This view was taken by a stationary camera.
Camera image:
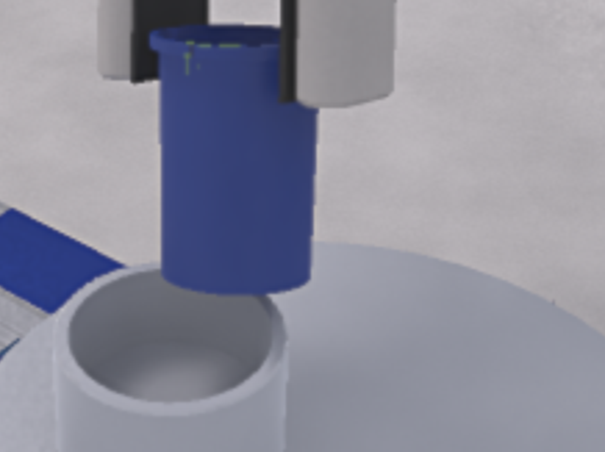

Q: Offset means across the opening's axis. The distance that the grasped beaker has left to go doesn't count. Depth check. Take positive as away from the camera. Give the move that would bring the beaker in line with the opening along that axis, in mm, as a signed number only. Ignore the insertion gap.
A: -8.0

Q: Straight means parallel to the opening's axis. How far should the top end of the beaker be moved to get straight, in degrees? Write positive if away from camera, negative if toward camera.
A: -21.8°

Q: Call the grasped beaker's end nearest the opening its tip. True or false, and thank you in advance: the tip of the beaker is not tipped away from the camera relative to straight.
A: True

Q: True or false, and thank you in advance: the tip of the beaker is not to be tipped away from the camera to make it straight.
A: False

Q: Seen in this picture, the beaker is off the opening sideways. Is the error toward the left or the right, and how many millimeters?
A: Toward the right, 10.5 mm

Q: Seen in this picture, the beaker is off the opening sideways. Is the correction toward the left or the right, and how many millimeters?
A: Toward the left, 10.5 mm
